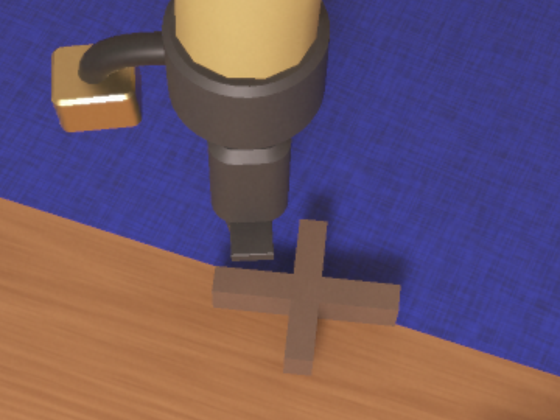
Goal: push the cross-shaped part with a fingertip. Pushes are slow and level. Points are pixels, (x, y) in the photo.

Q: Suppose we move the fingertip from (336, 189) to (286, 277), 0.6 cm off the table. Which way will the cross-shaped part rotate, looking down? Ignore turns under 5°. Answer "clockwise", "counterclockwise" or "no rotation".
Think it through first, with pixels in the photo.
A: In the photo, it goes mostly down.
The center of mass is at (305, 296).
The push's line passes left of the center of mass.
Pushing down, left of the center of mass, turns it counterclockwise.
Answer: counterclockwise
